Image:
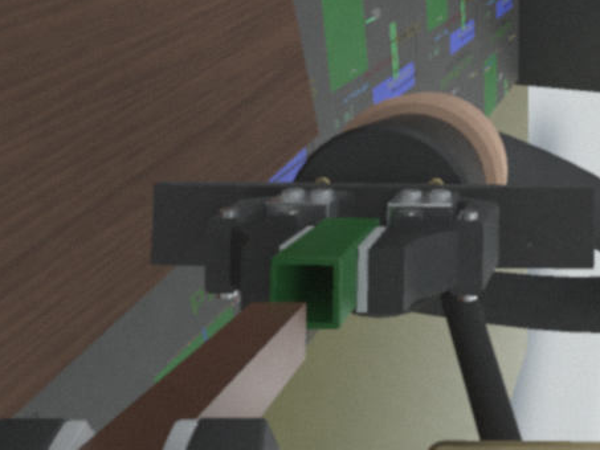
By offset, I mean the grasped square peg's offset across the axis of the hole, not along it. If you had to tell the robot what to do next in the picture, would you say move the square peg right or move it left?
I'd say move it right.
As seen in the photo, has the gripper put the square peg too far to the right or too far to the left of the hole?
It has put it too far to the left.
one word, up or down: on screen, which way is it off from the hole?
down
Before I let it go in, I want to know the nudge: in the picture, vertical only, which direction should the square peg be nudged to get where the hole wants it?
Up
